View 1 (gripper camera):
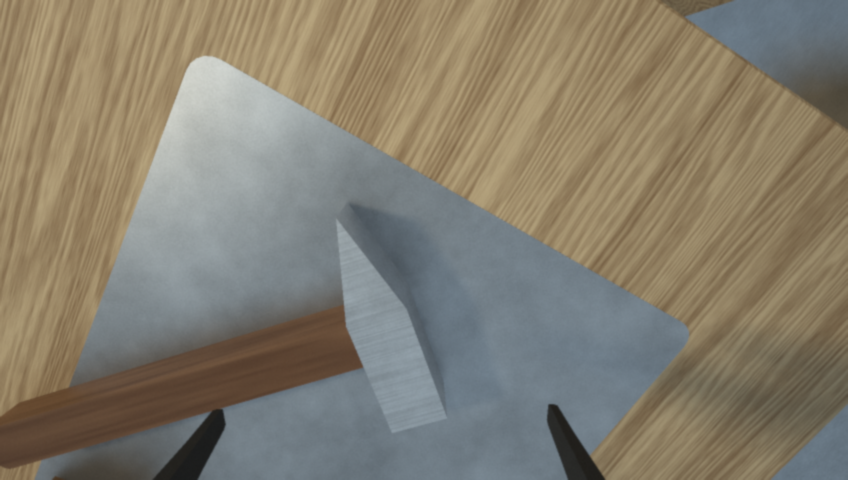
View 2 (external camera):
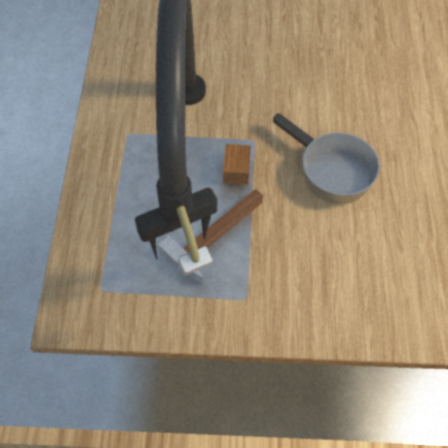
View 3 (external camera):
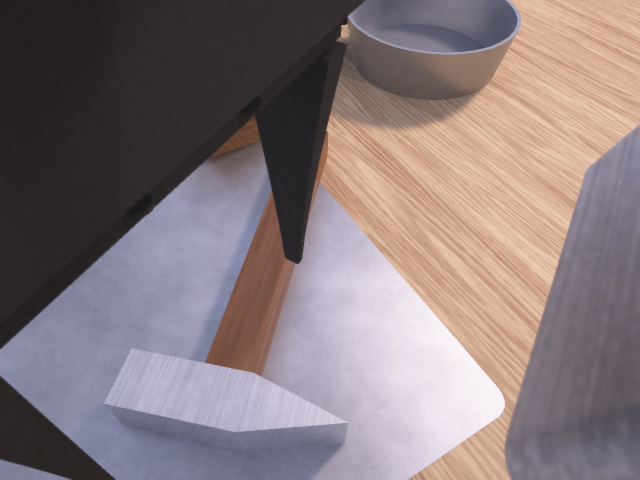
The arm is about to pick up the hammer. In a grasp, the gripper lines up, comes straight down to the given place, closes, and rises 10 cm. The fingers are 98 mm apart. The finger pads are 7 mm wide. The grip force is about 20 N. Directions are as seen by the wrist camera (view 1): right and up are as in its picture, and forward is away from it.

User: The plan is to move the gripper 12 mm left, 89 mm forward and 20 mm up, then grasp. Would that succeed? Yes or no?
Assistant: Yes
